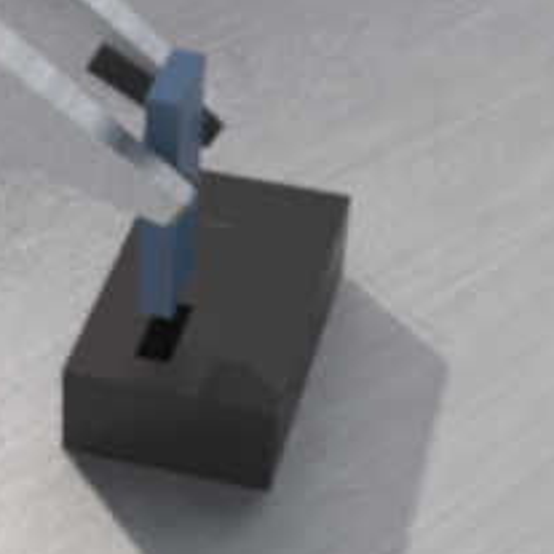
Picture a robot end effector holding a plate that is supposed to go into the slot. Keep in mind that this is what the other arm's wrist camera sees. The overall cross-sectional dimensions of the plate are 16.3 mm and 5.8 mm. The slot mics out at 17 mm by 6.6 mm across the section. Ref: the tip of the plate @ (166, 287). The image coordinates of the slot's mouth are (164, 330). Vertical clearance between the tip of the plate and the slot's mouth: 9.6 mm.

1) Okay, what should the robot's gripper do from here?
It's lined up and straight, so guide it straight in.
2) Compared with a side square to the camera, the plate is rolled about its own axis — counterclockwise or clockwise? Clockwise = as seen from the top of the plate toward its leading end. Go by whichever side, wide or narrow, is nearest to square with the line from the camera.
Clockwise
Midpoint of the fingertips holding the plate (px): (203, 166)
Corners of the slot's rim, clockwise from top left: (159, 298), (194, 305), (169, 364), (133, 356)
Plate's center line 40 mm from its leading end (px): (175, 90)
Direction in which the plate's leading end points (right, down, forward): [-0.03, 0.77, 0.63]
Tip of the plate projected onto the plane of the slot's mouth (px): (164, 330)
